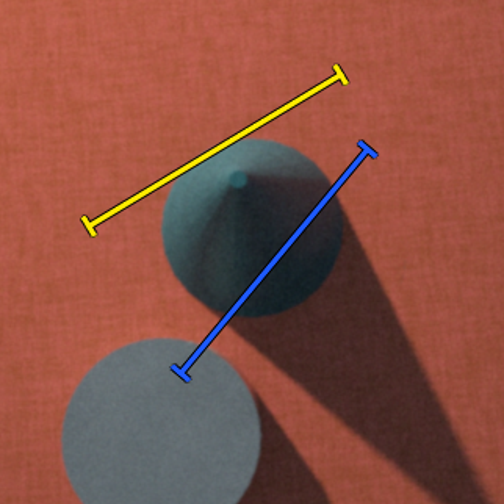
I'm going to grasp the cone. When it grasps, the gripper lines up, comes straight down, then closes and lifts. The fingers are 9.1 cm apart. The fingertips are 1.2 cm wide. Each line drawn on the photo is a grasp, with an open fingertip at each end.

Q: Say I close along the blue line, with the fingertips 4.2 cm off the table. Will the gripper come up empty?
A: Yes
